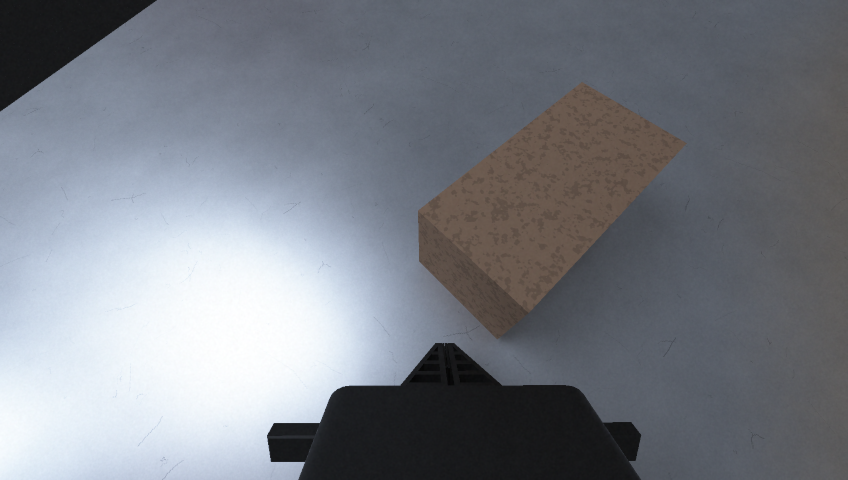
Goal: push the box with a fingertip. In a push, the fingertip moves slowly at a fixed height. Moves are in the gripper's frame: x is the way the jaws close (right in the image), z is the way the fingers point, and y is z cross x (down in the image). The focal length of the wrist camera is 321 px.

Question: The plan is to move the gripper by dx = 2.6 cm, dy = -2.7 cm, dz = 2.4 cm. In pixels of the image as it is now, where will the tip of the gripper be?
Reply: [492, 282]

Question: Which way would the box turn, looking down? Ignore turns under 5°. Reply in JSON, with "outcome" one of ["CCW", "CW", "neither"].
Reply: {"outcome": "neither"}

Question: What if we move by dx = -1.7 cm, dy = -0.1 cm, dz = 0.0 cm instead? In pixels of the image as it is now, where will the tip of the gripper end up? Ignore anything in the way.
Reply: [407, 355]

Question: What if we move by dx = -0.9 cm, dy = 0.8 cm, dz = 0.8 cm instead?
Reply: [424, 362]

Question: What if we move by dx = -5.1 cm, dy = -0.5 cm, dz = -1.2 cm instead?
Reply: [324, 365]
